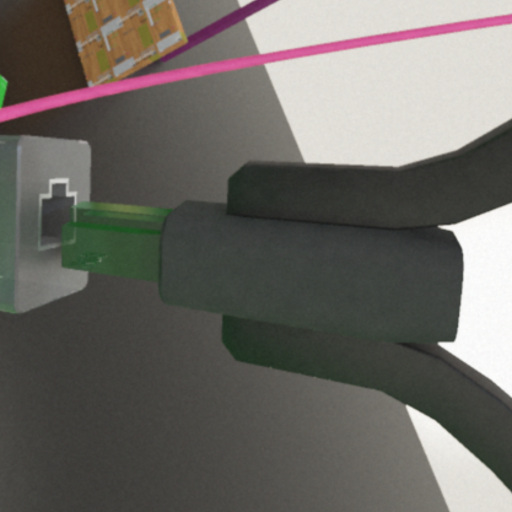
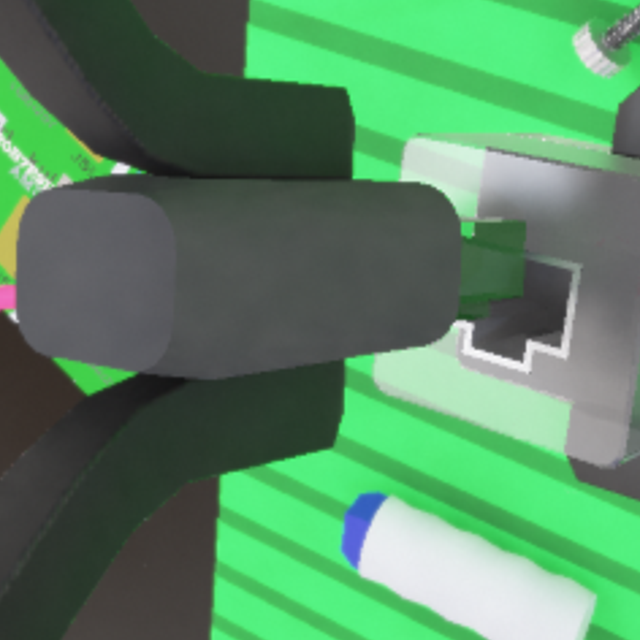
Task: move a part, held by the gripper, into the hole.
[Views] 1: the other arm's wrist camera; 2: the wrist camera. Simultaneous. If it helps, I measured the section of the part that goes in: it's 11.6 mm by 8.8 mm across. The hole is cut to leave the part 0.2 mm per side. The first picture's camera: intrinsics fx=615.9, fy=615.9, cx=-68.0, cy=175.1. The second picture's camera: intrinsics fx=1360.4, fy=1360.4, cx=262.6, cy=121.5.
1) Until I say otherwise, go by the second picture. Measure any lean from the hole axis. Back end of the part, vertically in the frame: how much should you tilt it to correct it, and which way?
3°, down
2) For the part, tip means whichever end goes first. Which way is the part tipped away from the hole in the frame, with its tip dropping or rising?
dropping
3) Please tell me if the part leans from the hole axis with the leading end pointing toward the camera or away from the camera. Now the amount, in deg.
toward, 1 degree
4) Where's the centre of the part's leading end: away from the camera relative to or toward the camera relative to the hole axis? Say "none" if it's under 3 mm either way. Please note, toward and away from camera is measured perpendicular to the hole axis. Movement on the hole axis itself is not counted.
none
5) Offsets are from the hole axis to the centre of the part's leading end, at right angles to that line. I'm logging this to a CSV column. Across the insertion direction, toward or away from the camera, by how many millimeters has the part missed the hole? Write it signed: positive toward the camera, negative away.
-2.2
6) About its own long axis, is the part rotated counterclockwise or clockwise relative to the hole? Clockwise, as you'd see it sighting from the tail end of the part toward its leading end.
counterclockwise
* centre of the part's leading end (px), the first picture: [75, 237]
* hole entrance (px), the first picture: [58, 219]
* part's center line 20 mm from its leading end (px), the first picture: [210, 254]
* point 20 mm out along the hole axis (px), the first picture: [193, 230]
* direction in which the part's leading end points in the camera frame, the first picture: [-0.83, -0.06, 0.56]
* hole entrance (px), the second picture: [505, 293]
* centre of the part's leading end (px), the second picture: [468, 253]
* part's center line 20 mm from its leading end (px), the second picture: [336, 261]
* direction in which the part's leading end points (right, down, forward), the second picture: [0.64, 0.04, 0.77]
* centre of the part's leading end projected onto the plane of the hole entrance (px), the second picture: [476, 252]
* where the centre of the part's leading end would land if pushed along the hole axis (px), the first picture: [67, 236]
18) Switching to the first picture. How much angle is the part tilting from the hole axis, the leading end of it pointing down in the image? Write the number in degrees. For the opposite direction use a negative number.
-2
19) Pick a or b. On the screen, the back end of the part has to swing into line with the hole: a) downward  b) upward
b
